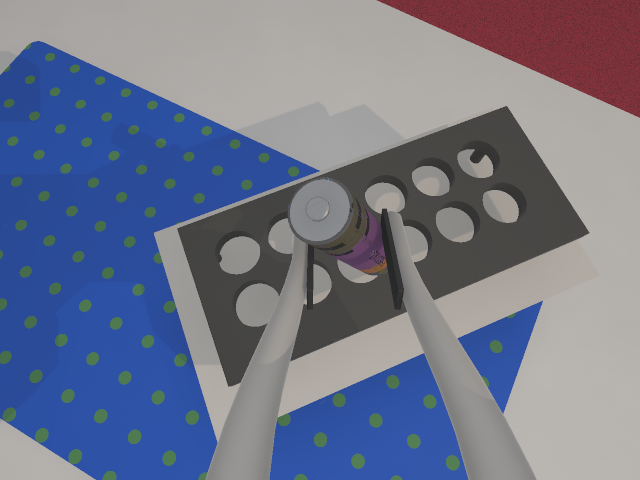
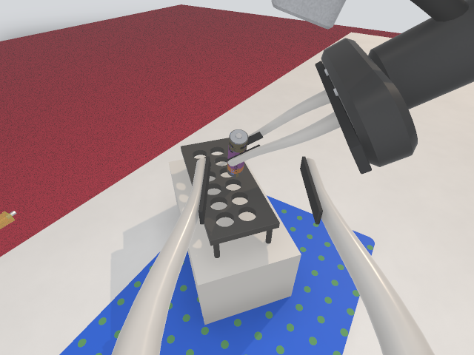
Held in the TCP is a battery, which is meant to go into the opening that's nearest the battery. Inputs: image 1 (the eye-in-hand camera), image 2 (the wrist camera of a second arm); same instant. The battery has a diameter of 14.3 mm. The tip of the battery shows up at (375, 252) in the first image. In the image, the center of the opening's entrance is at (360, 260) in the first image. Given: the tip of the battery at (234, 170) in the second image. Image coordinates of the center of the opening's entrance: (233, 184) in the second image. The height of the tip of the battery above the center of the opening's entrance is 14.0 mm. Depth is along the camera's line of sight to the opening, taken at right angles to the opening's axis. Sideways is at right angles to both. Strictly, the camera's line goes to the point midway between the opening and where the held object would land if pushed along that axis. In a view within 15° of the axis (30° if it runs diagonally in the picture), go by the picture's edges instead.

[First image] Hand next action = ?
Tilt the battery's back end 17 degrees right and 13 degrees farther from the camera, pivoting on its leading end. Shift the battery 4 mm left. Then slide it straight in.
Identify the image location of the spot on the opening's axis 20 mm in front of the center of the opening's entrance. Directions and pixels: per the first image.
(366, 242)
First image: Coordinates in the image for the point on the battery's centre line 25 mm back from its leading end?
(353, 236)
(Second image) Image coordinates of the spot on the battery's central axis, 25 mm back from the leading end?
(236, 155)
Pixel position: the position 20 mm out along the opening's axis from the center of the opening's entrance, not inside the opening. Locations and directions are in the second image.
(232, 167)
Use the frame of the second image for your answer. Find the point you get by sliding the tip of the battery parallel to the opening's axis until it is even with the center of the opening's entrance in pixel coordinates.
(235, 182)
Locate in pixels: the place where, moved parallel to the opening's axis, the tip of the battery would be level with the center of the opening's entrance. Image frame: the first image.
(370, 264)
